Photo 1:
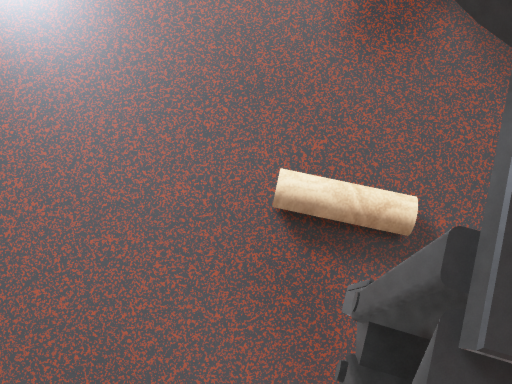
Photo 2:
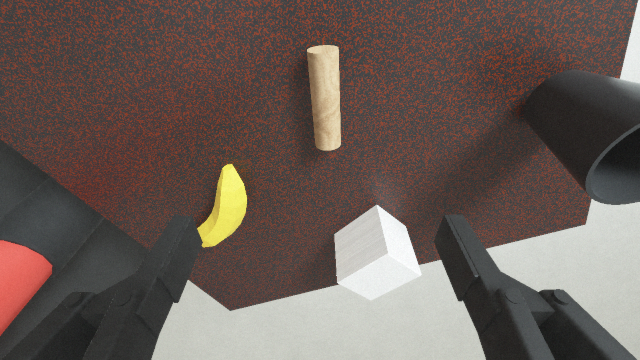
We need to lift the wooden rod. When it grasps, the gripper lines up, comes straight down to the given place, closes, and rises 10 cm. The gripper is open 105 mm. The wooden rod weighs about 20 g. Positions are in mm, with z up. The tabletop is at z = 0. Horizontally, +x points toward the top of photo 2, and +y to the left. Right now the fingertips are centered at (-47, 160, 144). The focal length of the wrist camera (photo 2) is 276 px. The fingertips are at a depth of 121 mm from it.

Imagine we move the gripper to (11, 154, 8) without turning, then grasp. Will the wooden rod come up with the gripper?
No.

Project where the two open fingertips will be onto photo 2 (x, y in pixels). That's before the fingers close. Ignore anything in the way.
(250, 23) and (401, 23)

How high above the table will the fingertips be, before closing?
8 mm

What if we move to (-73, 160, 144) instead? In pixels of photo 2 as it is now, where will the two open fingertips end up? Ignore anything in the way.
(212, 264) and (424, 263)

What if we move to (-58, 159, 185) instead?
(169, 339) and (473, 337)

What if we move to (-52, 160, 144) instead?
(201, 236) and (435, 235)

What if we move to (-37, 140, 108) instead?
(255, 161) and (458, 161)

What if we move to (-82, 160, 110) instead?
(232, 224) and (404, 224)

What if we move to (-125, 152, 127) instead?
(251, 288) and (409, 287)

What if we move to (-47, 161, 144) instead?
(194, 229) and (435, 228)

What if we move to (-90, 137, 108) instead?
(272, 231) and (437, 230)
